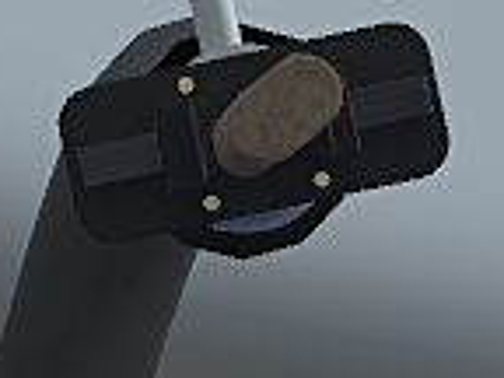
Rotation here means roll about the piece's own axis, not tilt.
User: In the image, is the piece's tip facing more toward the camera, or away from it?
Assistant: toward
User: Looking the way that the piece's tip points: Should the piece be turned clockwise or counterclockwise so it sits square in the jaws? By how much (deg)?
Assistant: counterclockwise, 26 degrees
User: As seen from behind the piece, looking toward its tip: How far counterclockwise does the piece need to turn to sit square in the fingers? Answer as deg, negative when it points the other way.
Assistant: 26
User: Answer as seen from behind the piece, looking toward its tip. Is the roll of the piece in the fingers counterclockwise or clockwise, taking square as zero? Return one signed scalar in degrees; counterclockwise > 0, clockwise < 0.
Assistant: -26
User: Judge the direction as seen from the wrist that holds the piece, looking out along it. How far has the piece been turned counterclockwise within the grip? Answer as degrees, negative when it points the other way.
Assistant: -26
